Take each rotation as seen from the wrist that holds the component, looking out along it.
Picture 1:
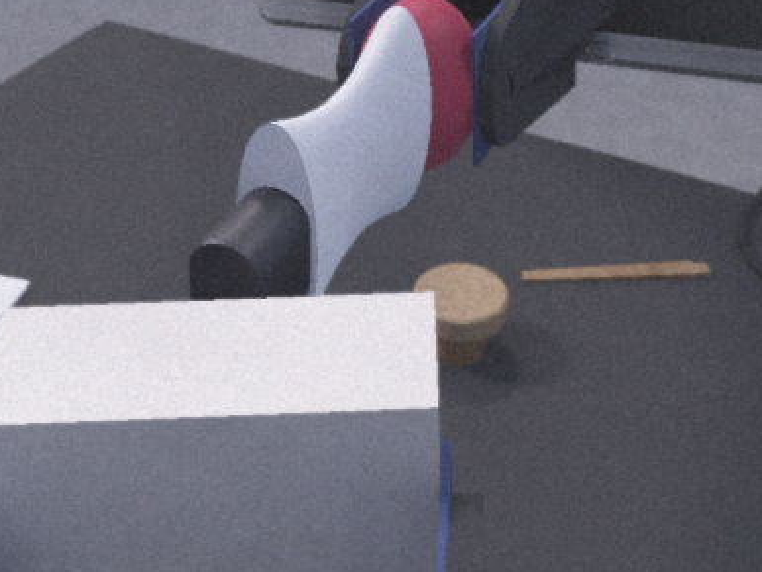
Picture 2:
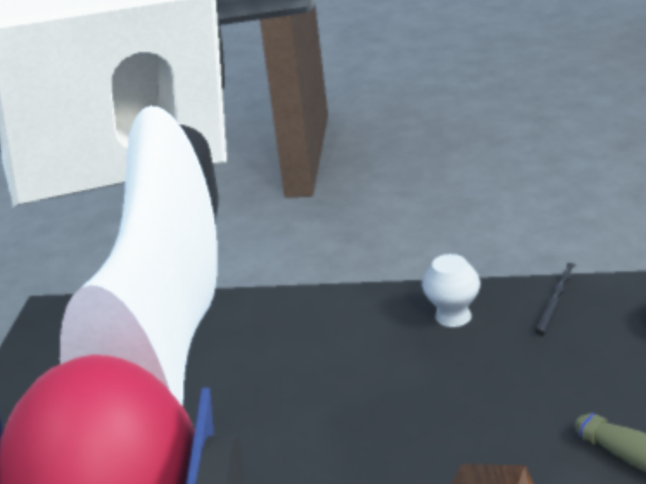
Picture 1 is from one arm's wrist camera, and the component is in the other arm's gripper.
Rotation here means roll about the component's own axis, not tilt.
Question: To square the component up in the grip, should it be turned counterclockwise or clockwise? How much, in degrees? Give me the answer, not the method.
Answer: clockwise, 4.8°
